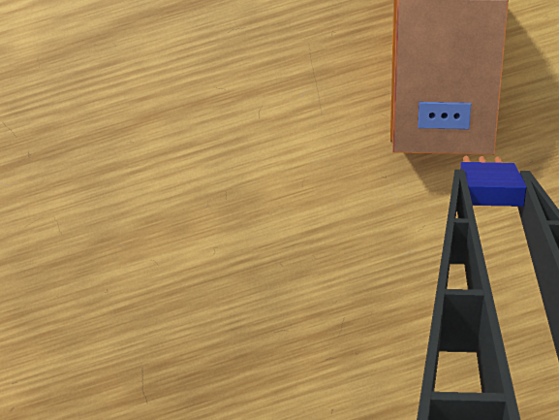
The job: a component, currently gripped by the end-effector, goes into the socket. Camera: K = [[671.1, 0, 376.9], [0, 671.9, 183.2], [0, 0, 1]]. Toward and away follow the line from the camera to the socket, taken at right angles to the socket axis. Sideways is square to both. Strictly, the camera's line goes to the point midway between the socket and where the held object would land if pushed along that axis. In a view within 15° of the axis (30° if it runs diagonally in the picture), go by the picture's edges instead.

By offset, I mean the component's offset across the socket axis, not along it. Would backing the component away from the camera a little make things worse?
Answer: No

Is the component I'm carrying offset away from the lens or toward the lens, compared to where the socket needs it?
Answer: It's offset toward the lens.

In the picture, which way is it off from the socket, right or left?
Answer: right

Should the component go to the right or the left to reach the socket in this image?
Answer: The left
